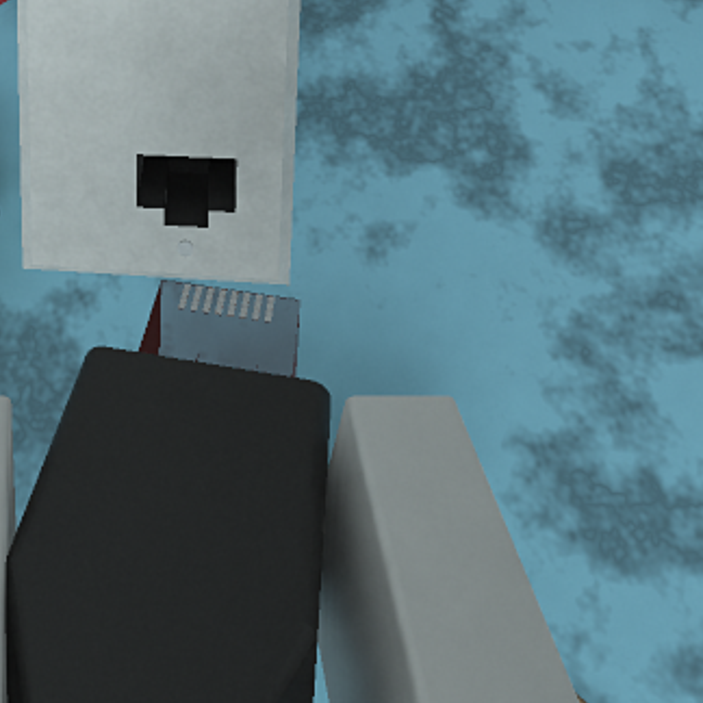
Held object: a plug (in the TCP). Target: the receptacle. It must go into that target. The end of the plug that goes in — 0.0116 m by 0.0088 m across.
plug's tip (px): x=228, y=321
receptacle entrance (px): x=186, y=183
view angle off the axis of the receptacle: 25.9 degrees
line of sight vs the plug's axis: 34.9 degrees
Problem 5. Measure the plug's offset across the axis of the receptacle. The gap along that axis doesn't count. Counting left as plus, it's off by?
-4.5 mm
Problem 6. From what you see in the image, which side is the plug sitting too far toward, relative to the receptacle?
The right
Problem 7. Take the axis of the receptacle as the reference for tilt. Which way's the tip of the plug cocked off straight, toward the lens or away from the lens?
Toward
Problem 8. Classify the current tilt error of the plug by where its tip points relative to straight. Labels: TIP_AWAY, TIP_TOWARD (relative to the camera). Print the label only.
TIP_TOWARD
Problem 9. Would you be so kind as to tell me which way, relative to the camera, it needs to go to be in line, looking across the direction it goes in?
Away from the camera
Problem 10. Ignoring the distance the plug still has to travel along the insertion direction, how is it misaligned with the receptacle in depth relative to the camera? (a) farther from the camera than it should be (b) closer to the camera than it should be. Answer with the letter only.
b
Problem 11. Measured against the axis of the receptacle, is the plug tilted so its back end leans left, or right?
left
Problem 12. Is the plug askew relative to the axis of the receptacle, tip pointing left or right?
right
